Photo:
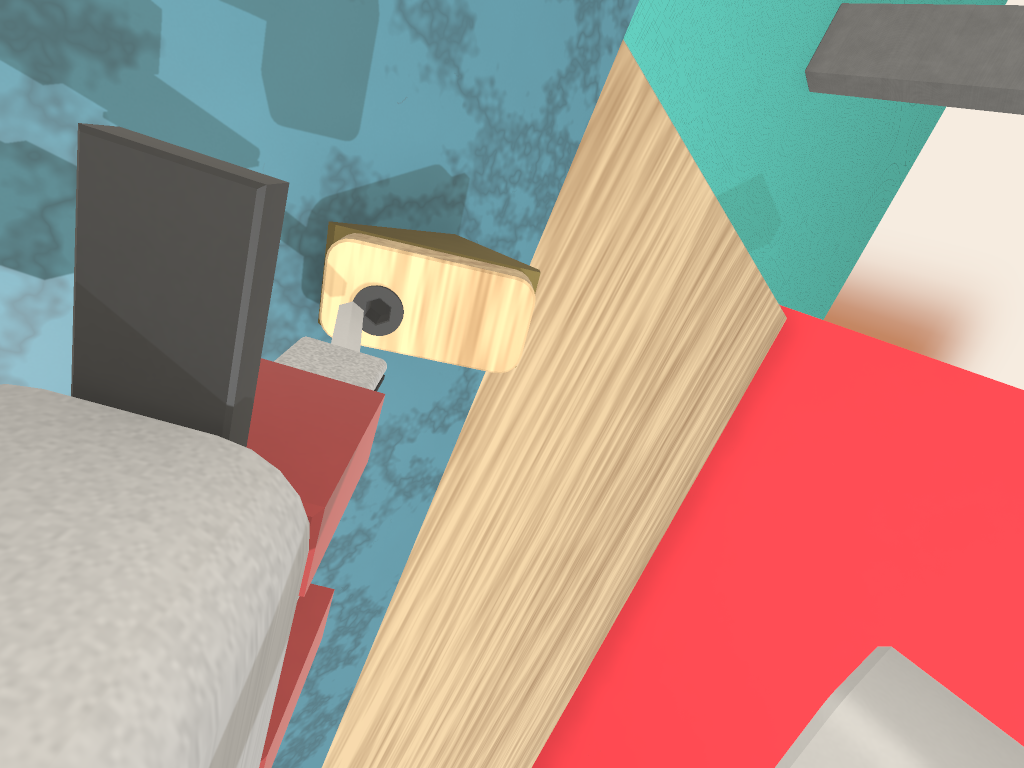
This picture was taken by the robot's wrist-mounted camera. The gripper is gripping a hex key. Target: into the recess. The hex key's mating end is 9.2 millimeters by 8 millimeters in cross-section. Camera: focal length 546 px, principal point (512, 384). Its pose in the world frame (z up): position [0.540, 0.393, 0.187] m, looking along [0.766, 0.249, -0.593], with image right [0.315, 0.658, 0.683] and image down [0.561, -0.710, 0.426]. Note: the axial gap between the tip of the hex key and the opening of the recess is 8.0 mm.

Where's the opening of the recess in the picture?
(377, 311)

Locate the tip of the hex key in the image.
(350, 313)

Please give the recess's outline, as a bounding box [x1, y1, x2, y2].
[364, 299, 389, 324]

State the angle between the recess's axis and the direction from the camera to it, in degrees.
19°

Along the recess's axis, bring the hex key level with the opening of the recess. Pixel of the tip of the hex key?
(355, 307)

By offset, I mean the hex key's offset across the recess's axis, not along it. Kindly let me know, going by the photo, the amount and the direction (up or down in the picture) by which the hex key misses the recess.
Up, 2 mm

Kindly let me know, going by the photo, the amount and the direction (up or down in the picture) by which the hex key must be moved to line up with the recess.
Down, 2 mm

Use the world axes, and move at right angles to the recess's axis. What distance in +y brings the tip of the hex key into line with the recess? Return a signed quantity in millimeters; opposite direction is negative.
4

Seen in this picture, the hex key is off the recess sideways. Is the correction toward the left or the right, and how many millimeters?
Toward the right, 7 mm

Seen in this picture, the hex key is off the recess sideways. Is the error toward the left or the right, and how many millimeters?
Toward the left, 7 mm

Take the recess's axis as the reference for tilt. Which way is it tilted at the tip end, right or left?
left

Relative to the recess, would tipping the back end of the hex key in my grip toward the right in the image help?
No

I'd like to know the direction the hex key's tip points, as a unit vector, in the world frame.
[0.34, 0.41, -0.85]

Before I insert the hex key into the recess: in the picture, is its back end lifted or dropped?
Dropped

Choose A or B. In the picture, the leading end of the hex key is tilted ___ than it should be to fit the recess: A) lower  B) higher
B

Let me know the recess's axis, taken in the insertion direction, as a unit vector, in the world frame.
[0.47, 0.48, -0.74]
